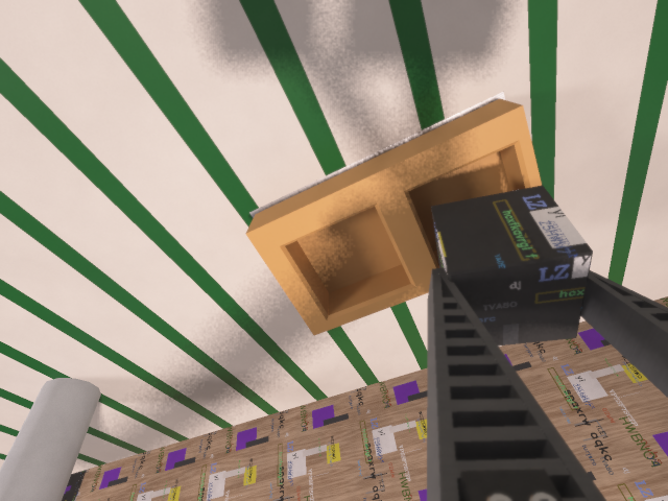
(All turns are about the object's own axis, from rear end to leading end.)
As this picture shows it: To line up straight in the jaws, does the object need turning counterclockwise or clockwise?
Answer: Clockwise

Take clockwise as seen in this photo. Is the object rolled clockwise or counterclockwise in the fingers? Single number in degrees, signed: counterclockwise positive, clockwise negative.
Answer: 17

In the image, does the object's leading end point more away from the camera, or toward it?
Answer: Away

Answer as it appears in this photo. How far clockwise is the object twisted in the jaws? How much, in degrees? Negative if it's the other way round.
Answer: -17

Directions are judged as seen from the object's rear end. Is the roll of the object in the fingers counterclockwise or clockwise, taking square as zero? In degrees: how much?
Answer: Counterclockwise, 17 degrees
